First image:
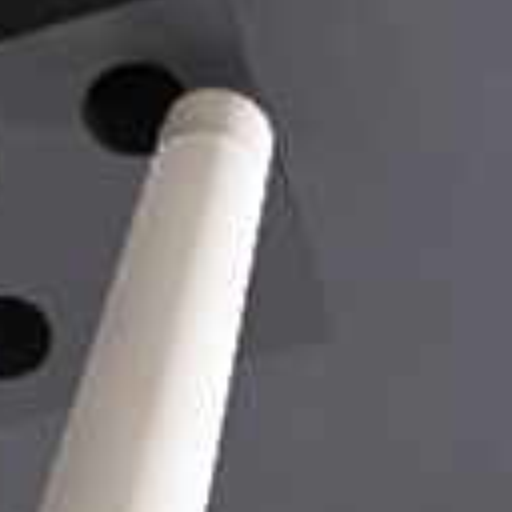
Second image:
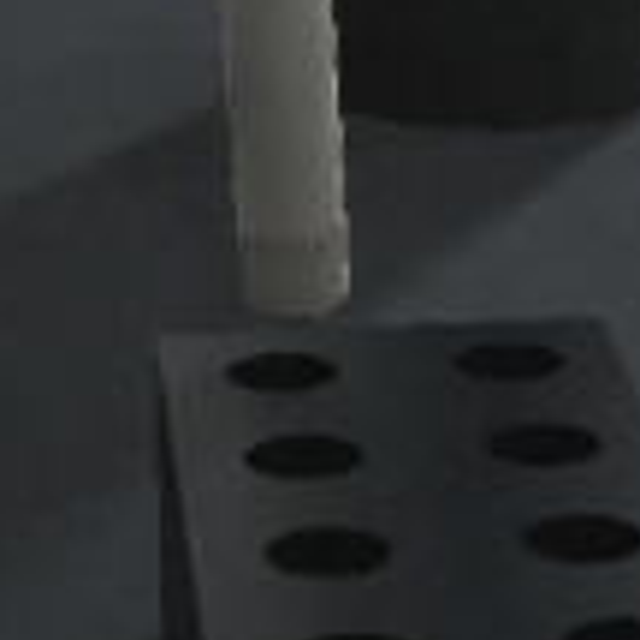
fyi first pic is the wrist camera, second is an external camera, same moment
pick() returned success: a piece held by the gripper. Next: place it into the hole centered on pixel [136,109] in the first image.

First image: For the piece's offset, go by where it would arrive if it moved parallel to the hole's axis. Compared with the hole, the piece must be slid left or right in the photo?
Left
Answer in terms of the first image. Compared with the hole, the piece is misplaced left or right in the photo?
Right
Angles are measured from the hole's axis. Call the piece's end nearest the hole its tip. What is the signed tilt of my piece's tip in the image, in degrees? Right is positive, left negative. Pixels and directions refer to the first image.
14°
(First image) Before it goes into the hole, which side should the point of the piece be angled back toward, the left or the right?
It should be angled back toward the left.
